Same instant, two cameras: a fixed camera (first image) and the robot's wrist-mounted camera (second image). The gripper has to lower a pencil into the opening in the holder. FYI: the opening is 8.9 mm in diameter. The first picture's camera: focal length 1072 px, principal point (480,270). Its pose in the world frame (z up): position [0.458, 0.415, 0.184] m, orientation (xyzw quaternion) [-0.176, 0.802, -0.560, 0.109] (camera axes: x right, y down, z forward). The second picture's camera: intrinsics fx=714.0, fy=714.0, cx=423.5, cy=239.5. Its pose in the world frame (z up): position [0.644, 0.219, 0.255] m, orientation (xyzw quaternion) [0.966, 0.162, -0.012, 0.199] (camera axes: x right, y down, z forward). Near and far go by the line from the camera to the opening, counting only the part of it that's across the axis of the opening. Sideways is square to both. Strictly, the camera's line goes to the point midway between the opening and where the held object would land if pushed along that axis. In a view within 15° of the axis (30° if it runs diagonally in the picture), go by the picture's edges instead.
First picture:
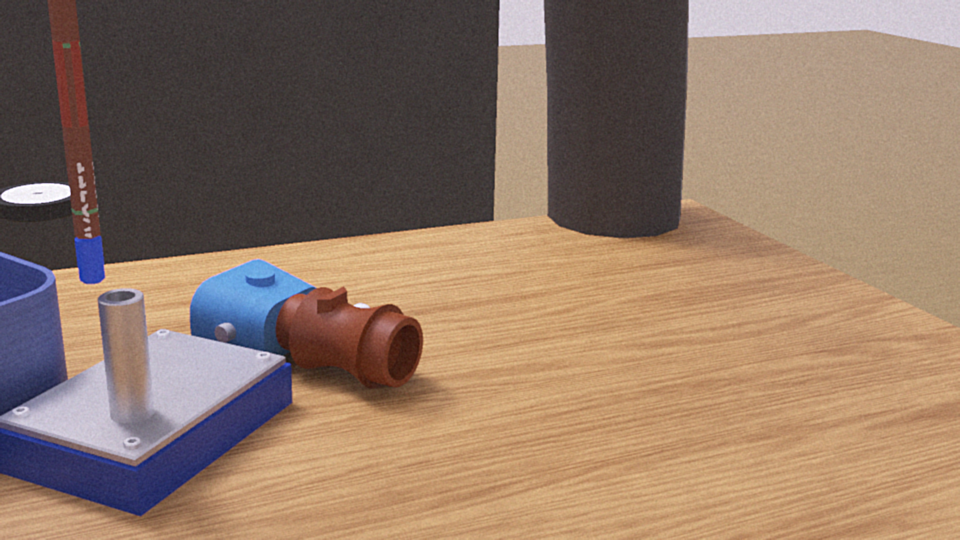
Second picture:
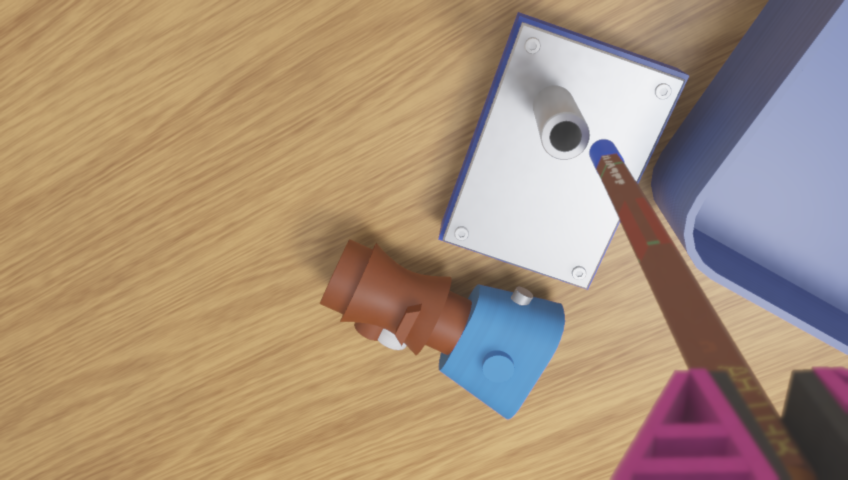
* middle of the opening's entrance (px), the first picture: (120,296)
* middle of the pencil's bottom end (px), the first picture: (92,281)
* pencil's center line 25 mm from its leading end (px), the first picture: (84,203)
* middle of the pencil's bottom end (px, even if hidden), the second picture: (602,151)
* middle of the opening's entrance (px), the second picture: (565,136)
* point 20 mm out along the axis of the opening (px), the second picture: (573,156)
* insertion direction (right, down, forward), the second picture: [0.09, -0.38, 0.92]
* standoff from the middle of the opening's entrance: 3 mm
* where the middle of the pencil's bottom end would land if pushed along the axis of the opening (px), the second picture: (600,148)
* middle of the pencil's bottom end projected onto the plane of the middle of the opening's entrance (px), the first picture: (93,290)
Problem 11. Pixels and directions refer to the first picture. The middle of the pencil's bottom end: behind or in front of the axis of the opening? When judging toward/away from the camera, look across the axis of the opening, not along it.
behind
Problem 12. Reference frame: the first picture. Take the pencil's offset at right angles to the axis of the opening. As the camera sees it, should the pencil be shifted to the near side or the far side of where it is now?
the near side
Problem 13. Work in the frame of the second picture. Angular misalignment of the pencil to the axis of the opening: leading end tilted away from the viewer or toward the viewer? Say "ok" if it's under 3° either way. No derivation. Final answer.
ok
